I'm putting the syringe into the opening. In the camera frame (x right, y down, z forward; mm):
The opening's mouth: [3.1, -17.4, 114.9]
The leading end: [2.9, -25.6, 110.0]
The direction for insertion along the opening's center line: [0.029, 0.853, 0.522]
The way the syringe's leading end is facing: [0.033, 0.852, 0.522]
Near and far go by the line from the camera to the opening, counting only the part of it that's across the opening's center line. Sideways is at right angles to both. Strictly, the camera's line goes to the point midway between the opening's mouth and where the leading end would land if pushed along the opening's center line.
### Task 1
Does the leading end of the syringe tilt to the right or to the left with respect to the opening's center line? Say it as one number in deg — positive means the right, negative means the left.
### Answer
0.2
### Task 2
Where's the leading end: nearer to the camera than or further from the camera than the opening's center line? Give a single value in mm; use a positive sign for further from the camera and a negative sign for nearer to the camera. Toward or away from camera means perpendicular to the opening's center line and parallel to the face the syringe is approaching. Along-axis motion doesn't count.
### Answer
0.1
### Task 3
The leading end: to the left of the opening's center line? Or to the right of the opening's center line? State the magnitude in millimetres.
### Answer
right, 0.1 mm
